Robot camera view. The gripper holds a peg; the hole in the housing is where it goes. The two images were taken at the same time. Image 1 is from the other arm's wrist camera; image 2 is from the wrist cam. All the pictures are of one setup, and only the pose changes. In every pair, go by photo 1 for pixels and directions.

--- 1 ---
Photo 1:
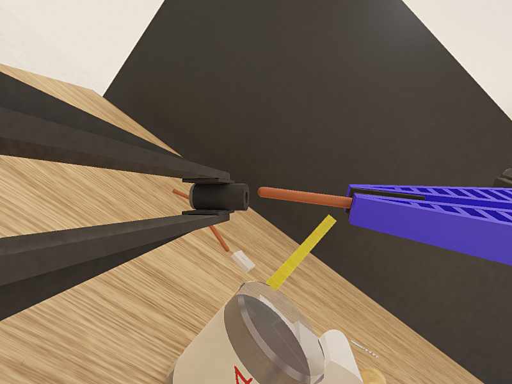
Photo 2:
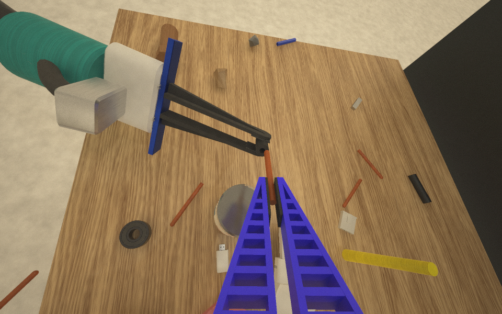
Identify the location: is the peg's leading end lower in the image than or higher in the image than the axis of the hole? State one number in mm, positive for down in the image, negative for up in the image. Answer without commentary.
-3.2
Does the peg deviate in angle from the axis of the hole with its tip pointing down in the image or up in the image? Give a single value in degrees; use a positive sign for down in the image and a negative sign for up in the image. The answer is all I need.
-6

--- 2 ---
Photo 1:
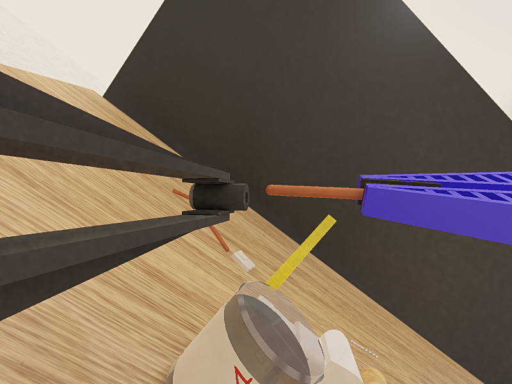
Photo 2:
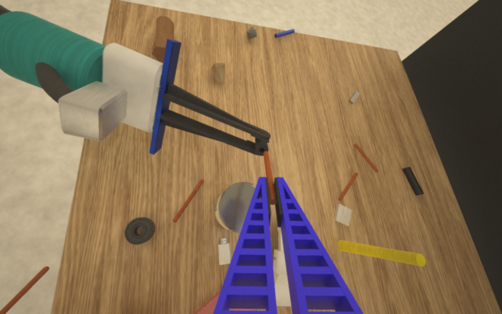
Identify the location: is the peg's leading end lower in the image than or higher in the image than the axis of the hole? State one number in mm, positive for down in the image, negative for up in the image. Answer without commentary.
-4.0
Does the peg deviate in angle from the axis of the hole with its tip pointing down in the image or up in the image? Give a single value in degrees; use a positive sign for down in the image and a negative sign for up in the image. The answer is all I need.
-2

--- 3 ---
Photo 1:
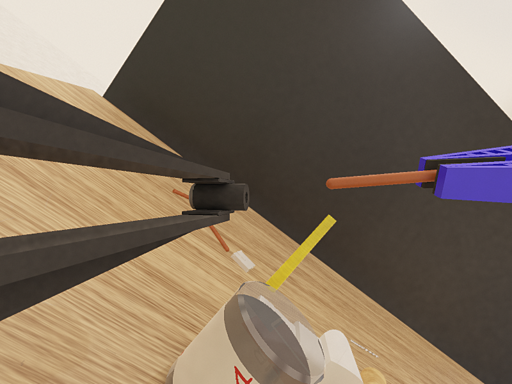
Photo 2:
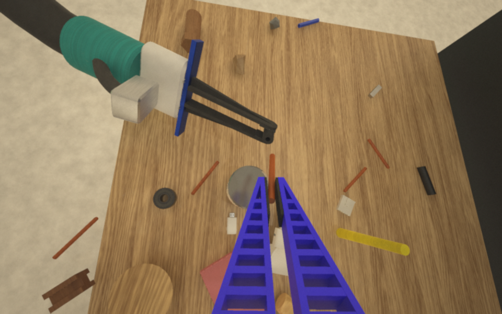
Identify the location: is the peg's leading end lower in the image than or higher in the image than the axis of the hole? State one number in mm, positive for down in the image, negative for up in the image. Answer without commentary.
-7.1
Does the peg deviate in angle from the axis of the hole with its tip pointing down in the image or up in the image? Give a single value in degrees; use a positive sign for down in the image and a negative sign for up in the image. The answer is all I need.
+5
